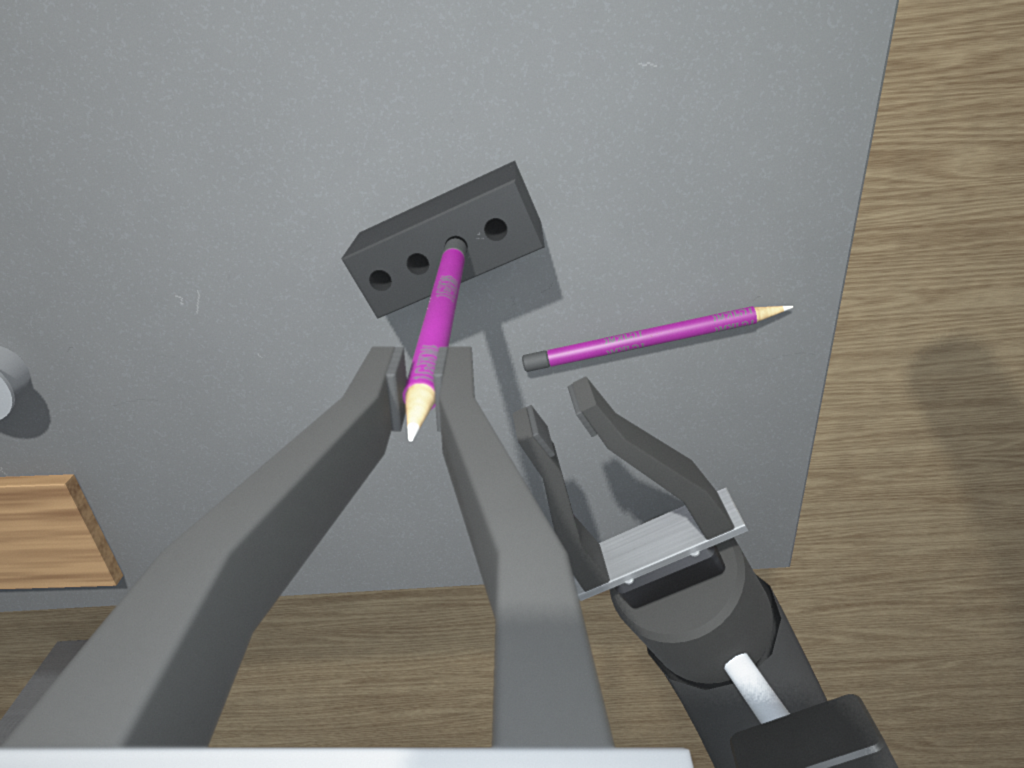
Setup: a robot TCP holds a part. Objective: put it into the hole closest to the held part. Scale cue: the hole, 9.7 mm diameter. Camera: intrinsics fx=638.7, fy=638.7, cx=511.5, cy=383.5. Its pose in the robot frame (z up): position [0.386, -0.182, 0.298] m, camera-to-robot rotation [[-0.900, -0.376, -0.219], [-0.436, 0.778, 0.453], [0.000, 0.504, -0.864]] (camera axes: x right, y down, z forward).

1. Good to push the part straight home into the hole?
Yes. It's lined up and straight, so slide it straight in.
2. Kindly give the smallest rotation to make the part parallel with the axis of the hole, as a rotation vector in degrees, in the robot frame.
[0, 0, 0]
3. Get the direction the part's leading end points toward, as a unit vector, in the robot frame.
[0.00, 0.00, -1.00]
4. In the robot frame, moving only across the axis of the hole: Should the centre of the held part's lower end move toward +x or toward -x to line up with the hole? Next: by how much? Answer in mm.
0.0 mm
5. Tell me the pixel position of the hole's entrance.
(456, 247)
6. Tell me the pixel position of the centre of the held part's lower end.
(455, 248)
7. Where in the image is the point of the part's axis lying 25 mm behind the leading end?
(450, 269)
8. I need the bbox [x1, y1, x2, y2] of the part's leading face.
[447, 240, 464, 256]
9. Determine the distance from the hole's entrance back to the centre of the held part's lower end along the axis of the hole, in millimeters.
1.9
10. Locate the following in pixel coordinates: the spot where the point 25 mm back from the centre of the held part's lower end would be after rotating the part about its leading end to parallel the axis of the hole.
(450, 269)
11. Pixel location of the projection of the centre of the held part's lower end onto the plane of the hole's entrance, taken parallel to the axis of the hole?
(456, 247)
